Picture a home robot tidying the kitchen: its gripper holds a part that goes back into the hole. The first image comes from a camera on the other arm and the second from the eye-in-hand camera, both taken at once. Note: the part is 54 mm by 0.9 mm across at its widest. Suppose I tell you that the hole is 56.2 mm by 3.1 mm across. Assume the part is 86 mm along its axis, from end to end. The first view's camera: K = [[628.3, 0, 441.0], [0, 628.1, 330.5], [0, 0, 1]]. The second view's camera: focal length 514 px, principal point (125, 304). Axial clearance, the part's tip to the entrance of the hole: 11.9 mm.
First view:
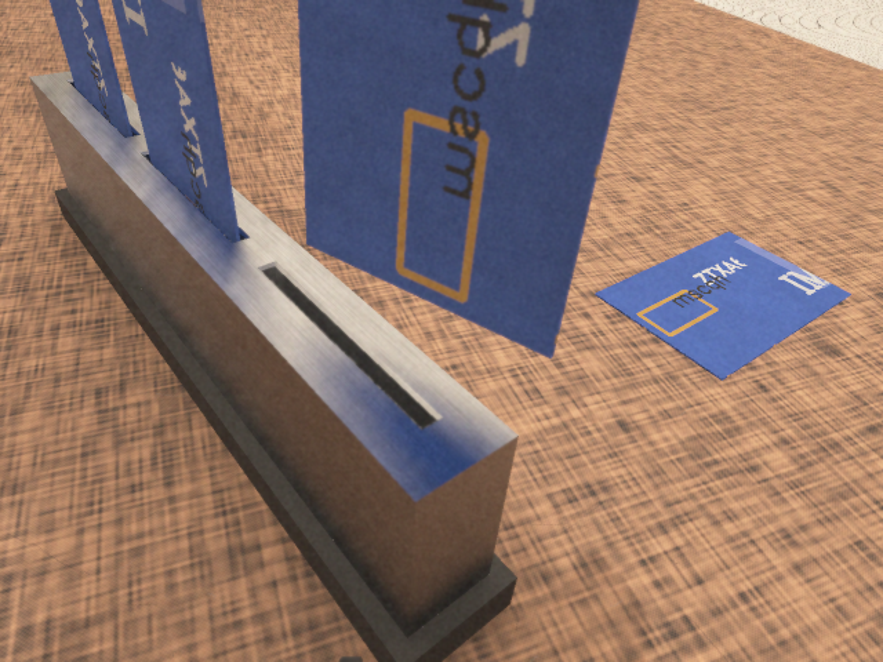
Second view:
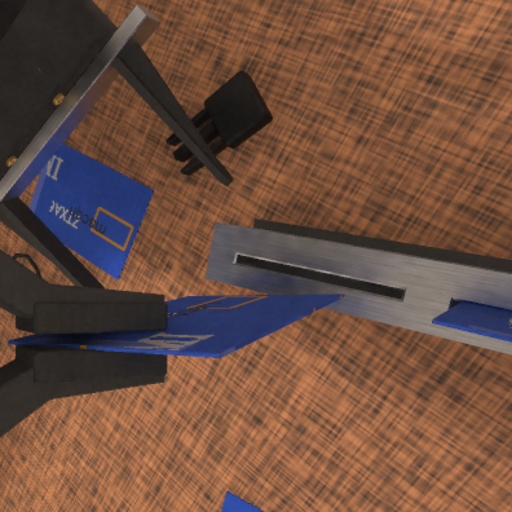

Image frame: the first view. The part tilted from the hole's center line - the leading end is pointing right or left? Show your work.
Leading end at (417, 295)
30 mm back along its center line: (430, 126)
If it were straight, that would be at (424, 131)
The difference has a component of 6.8 px right
At about 6.7 px/mm, that's 6.8 / 6.7 = 1.0 mm
Its back end leans asin(1.0 / 30) = 2° that way, so its leading end points left
Final answer: Left

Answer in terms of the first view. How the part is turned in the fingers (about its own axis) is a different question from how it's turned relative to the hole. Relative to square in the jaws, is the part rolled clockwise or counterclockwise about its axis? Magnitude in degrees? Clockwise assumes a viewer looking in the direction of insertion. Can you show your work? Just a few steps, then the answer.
Across its leading end, its midline runs from (313, 246) to (544, 354)
Square in the fingers, that would run from (313, 246) to (543, 355)
So it's rolled about 0°
Final answer: 0 degrees

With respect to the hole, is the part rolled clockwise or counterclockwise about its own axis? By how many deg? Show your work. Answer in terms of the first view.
Across its leading end, its midline runs from (313, 246) to (544, 354)
Matched to the hole, that would run from (338, 237) to (520, 371)
So it's rolled about 14° counterclockwise
Final answer: Counterclockwise, 14 degrees

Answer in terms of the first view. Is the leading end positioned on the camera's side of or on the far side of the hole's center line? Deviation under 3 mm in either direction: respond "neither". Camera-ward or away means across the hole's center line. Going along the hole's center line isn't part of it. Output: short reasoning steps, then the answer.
The first view: leading end at (417, 295), hole at (338, 333)
The second view: leading end at (259, 296), hole at (311, 274)
Let g be the gap along the axis, d the offset away from the first view's camera, and s the offset to the right in the first view
s ≈ 14.5 mm
In the first view it looks 6.0 mm out along the axis: 0.77 g + 0.64 d - 0.05 s = 6.0
In the second view it looks 16.5 mm out along the axis: 0.3 g - 0.62 d + 0.72 s = 16.5
Solving: g = 12.0 mm, d = -4.0 mm
Final answer: Camera's side

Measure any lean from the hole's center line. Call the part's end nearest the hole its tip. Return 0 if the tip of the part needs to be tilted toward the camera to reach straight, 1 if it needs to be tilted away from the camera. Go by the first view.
1

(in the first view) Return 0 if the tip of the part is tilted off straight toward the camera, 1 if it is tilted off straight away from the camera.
0
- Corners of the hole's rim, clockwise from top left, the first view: (261, 268), (274, 263), (437, 417), (422, 425)
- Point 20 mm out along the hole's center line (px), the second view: (290, 275)
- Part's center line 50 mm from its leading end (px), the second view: (185, 319)
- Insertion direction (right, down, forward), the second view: [0.61, -0.06, 0.79]
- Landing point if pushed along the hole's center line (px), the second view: (272, 294)
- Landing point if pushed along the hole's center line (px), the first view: (414, 346)
